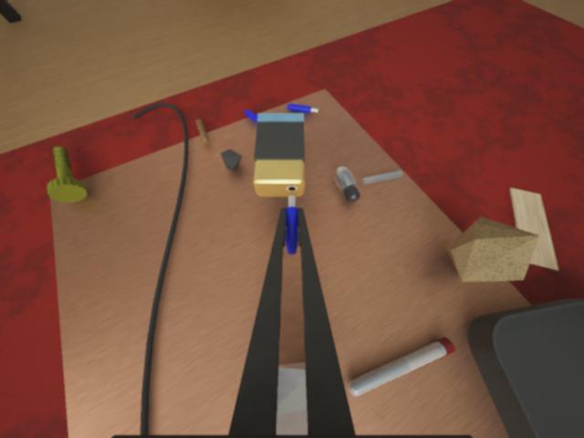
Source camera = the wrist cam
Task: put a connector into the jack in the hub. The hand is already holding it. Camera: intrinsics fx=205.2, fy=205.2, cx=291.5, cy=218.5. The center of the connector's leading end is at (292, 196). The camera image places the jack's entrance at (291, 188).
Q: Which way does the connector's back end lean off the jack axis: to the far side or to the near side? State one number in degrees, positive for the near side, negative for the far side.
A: 0.0
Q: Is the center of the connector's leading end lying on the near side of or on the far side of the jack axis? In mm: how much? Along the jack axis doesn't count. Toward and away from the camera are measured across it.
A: Near side, 0.1 mm
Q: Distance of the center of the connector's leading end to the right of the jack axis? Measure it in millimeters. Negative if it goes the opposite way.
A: 0.0
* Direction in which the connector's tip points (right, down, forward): [0.00, -0.91, 0.41]
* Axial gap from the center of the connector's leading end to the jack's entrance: 7.0 mm
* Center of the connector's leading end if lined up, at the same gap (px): (291, 196)
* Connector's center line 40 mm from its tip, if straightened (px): (292, 246)
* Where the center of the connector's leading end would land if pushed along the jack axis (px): (292, 188)
